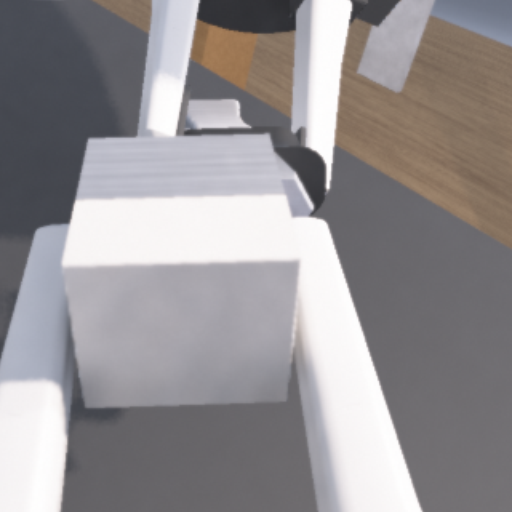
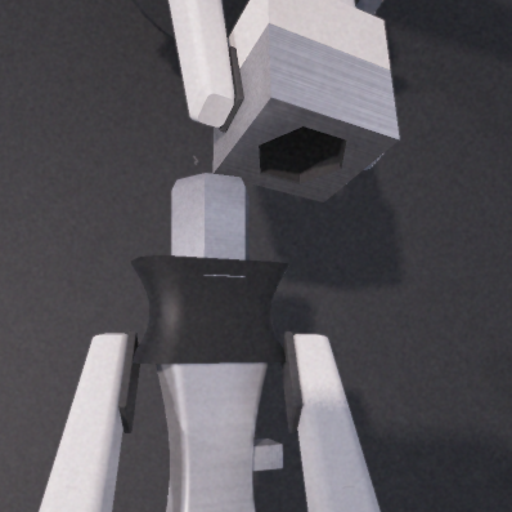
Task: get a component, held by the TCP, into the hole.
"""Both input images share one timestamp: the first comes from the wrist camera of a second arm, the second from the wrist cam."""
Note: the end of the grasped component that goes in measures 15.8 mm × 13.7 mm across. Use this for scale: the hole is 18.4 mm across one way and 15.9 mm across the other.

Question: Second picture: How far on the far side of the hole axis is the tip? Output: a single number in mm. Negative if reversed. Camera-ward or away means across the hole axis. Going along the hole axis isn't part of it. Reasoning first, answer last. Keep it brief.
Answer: The second picture: tip at (211,183), hole at (301,157)
The first picture: tip at (273,212), hole at (180,203)
Let g be the gap along the axis, d the offset away from the second picture's camera, and s the offset to the right in the second picture
s ≈ -17.6 mm
In the second picture it looks 3.3 mm out along the axis: 0.82 g + 0.57 d + 0.06 s = 3.3
In the first picture it looks -2.0 mm out along the axis: 0.56 g - 0.73 d + 0.39 s = -2.0
Solving: g = 6.5 mm, d = -1.7 mm
So: -1.7
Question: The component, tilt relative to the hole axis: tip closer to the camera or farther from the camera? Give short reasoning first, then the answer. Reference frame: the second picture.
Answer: If it were straight, the component would be seen about 57° from end-on
It's seen about 74° from end-on
Its tail end leans 74 - 57 = 17° farther from the camera, so its tip points closer to the camera
So: closer
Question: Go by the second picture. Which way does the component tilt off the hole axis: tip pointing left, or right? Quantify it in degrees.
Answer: 1° right
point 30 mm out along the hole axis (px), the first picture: (178,119)
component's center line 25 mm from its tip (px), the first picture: (243,172)
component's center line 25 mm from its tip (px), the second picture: (211,313)
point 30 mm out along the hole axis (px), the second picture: (309,300)
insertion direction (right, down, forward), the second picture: [0.01, -0.93, 0.36]
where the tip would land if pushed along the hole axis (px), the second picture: (212,155)
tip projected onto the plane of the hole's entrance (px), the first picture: (278,234)
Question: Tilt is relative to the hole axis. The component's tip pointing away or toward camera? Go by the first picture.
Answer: toward
